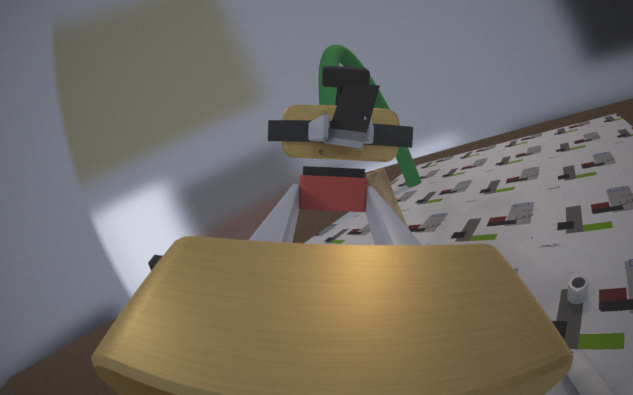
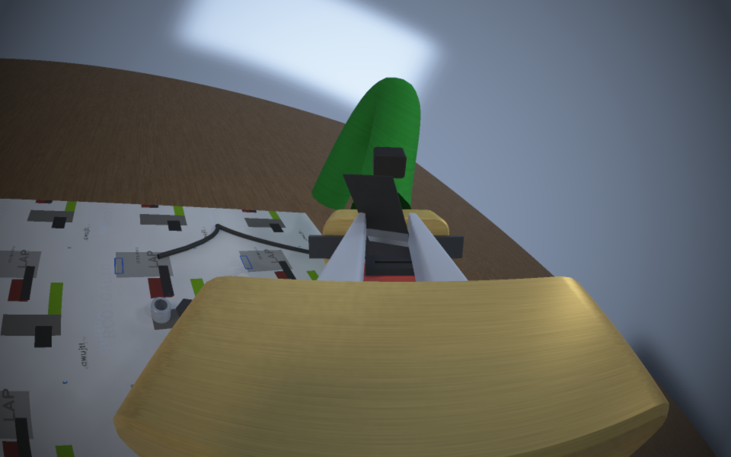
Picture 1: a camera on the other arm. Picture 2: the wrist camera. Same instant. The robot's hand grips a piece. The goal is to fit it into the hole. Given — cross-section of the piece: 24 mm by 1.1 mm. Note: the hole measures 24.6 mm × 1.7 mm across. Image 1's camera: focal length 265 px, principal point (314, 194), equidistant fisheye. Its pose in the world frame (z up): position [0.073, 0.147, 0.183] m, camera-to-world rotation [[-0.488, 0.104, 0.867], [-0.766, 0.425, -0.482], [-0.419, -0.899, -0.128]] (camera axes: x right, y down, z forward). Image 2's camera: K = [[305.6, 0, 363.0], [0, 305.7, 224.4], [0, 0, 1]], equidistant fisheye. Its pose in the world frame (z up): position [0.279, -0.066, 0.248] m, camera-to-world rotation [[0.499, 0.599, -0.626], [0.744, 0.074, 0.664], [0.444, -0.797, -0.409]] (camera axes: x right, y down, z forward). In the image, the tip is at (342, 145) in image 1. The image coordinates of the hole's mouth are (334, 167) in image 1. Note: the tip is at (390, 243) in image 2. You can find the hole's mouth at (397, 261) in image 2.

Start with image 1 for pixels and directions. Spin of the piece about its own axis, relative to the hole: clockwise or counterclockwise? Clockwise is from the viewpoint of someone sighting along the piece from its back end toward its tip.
Clockwise
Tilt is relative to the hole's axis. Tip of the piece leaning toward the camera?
Yes
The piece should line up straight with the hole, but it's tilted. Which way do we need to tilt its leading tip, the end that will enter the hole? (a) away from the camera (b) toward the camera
a
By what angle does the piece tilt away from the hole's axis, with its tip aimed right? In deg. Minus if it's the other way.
-15
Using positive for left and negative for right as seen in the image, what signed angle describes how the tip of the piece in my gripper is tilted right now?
15°
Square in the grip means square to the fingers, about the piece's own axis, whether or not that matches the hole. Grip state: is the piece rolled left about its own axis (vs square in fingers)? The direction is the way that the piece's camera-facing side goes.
Yes
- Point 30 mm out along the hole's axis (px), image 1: (335, 116)
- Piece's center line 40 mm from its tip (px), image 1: (360, 90)
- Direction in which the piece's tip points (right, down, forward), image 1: [-0.31, 0.94, -0.14]
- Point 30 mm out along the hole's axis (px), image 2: (400, 213)
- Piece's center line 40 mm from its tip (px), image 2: (369, 183)
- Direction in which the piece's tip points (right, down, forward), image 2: [0.28, 0.69, 0.67]
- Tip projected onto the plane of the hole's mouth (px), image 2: (389, 262)
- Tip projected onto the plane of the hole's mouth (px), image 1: (341, 167)
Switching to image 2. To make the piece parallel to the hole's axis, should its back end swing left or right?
Right
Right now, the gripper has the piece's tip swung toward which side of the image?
Right
